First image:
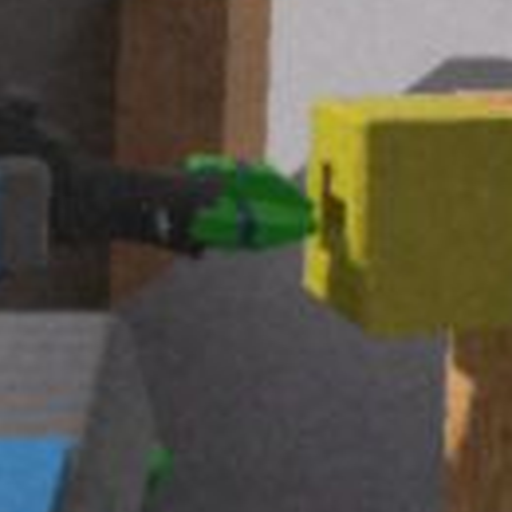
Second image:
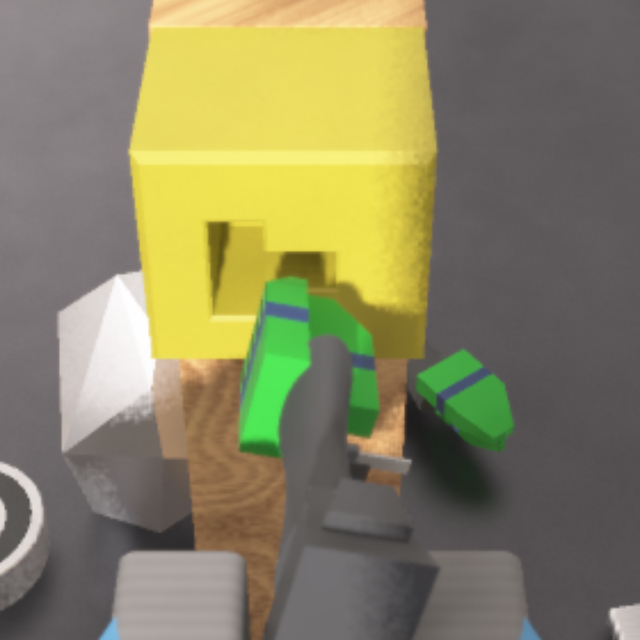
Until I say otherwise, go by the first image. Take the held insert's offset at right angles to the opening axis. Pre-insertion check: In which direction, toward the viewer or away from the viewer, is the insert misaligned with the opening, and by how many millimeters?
Toward the viewer, 4.1 mm

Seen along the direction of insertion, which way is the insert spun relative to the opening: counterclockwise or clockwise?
It's spun clockwise.

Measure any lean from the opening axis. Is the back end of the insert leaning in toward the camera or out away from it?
toward

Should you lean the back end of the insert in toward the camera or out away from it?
away

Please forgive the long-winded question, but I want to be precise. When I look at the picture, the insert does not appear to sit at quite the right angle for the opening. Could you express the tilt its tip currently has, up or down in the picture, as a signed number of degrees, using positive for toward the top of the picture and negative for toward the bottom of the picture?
-8°

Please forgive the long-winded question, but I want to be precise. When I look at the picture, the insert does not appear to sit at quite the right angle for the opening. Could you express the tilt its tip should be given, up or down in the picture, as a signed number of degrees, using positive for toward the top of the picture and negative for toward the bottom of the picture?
+8°

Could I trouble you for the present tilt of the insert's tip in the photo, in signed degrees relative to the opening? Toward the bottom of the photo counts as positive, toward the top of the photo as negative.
+8°

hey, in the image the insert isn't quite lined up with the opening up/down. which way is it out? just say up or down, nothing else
down
